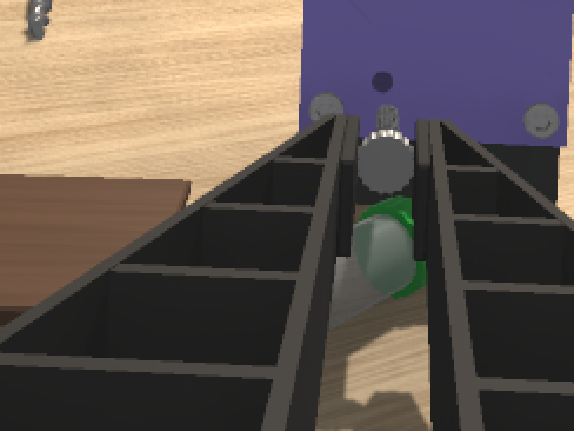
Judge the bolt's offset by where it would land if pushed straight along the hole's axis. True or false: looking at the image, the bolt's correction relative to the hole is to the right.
False
